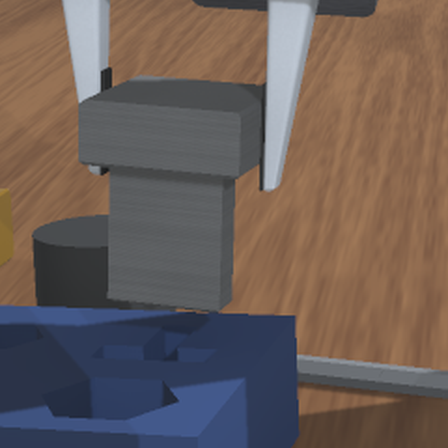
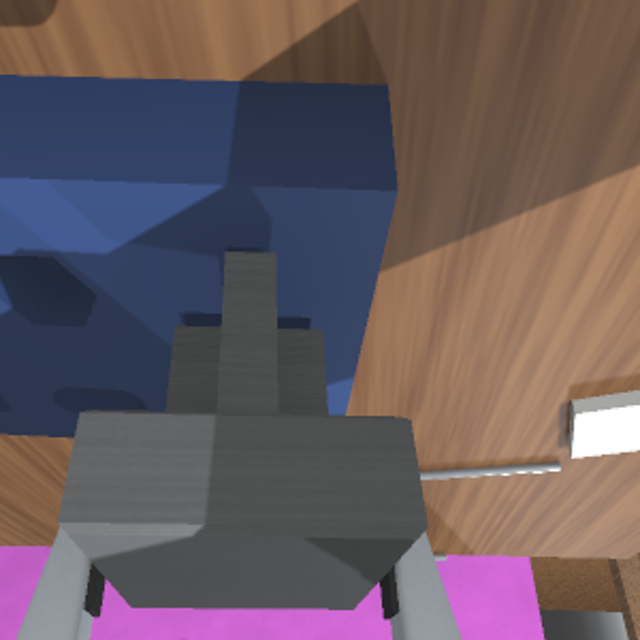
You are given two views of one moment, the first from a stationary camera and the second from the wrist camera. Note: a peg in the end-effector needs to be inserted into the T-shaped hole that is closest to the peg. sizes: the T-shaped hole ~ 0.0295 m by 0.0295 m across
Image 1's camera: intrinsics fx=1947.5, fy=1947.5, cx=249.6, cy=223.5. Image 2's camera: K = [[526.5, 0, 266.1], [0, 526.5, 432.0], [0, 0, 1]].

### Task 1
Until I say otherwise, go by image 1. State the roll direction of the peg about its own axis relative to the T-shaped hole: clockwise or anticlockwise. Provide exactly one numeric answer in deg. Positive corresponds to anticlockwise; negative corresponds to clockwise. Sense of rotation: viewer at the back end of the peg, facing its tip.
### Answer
-3
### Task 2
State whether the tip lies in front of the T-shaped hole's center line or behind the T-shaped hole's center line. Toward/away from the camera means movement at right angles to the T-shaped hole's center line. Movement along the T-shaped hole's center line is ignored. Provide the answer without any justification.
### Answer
behind
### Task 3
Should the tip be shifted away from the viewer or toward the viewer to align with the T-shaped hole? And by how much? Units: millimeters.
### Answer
toward, 8.0 mm
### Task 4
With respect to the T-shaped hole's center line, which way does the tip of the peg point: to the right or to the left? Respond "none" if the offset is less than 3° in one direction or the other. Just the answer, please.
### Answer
left
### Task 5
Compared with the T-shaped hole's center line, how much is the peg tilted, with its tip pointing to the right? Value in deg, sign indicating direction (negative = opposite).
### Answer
-4
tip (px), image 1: (182, 292)
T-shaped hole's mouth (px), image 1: (164, 342)
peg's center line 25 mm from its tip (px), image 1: (184, 195)
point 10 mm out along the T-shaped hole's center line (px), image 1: (162, 303)
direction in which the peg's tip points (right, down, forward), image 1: [-0.03, 0.97, 0.24]
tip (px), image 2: (249, 310)
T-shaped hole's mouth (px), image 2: (243, 302)
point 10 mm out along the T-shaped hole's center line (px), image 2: (239, 338)
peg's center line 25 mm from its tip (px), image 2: (247, 423)
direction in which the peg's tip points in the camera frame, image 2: [0.00, -0.87, 0.50]
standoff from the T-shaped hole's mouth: 10.5 mm
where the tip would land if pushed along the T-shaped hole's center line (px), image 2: (253, 270)
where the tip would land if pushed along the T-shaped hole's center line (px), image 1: (184, 332)
